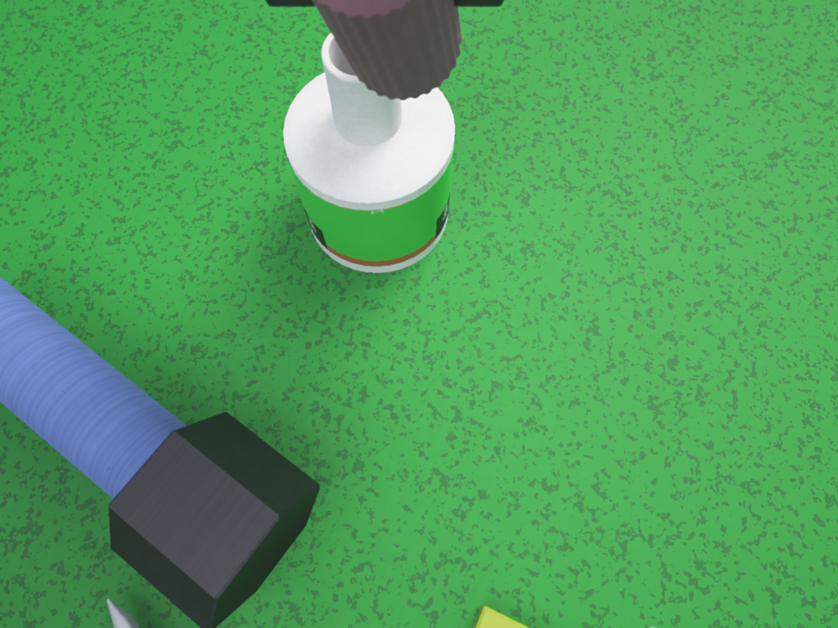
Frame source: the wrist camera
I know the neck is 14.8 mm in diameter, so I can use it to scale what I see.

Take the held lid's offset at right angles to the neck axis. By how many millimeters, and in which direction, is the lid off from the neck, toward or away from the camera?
7.8 mm toward the camera
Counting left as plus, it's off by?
-8.0 mm
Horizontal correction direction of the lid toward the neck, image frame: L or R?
L
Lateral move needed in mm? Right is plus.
-8.0 mm
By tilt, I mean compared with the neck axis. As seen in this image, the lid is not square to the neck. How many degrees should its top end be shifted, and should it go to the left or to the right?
9 degrees, to the right
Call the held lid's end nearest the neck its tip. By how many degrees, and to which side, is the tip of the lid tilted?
9° to the right
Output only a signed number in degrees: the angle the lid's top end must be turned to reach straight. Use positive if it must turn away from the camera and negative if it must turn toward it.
19
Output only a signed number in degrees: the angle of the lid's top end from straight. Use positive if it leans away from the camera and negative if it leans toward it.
-19
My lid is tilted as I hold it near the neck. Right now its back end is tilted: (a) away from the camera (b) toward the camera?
b
